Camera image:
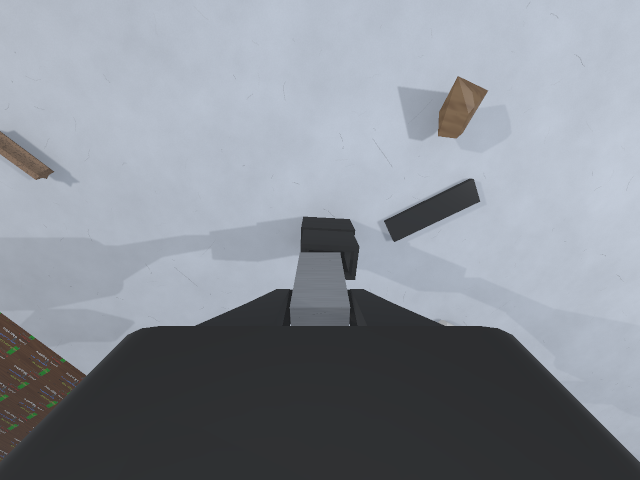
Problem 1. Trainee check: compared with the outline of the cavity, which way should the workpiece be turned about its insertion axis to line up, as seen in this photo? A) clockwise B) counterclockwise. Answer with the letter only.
A

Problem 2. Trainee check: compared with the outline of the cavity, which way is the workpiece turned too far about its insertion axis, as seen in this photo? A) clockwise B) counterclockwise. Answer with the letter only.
B

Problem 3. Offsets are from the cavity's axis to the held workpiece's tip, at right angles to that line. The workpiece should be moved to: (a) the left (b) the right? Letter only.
b

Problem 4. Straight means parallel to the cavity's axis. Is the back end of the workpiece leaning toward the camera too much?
No

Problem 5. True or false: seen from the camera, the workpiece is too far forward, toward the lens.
True

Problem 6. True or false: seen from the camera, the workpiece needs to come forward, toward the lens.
False
